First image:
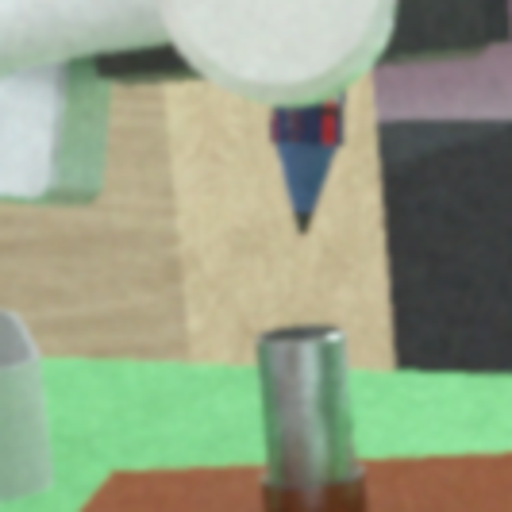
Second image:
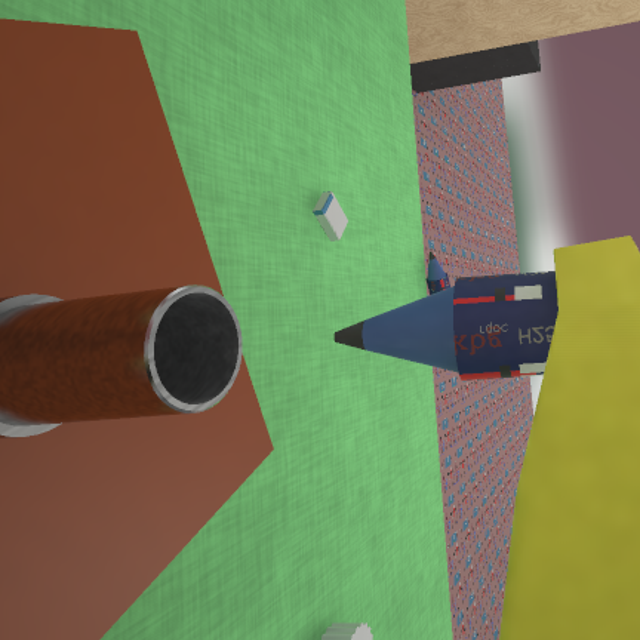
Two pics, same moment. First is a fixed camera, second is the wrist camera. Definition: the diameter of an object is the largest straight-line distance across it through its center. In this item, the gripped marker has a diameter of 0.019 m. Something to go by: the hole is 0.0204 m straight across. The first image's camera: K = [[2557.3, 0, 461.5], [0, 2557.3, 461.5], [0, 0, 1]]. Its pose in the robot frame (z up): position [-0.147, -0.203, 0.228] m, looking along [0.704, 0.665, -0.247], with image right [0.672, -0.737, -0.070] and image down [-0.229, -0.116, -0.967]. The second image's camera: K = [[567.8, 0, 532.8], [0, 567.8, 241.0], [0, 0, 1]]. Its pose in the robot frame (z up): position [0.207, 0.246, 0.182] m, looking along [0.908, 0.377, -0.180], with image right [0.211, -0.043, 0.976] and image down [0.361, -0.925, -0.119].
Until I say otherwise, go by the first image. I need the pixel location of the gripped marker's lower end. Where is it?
(302, 234)

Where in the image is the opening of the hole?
(300, 333)

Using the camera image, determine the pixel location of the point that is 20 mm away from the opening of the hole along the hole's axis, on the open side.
(293, 256)

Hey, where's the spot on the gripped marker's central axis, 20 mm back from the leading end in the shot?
(306, 156)

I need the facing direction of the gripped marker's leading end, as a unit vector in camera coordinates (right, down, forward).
[-0.05, 1.00, 0.08]

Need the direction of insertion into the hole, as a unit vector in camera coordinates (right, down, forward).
[0.07, 0.97, 0.25]

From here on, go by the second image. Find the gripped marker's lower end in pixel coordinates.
(335, 337)

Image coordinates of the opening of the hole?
(200, 347)

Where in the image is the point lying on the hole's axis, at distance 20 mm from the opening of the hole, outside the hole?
(297, 337)

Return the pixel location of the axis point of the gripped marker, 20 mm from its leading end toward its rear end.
(443, 329)

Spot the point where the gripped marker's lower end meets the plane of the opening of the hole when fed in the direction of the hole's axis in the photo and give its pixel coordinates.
(218, 348)

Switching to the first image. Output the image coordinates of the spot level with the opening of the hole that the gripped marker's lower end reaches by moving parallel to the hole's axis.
(310, 329)

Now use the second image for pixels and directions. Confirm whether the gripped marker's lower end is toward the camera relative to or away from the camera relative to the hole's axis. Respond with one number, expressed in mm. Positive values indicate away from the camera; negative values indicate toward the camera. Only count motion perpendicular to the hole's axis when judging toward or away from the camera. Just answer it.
4

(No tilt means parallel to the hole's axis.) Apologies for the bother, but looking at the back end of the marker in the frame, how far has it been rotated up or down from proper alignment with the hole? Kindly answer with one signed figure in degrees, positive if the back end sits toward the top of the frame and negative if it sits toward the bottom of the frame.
-2°

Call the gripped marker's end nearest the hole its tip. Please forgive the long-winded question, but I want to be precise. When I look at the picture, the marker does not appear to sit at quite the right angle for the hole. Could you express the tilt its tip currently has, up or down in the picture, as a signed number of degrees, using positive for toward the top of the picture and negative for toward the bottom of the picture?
+2°

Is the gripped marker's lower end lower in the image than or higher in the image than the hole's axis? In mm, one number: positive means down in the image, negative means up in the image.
1

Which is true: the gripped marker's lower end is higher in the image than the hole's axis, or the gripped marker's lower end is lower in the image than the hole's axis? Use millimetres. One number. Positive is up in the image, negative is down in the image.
-1

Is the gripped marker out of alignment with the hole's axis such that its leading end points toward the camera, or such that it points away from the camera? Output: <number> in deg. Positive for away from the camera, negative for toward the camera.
-12

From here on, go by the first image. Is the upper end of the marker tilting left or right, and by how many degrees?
Right, 8 degrees
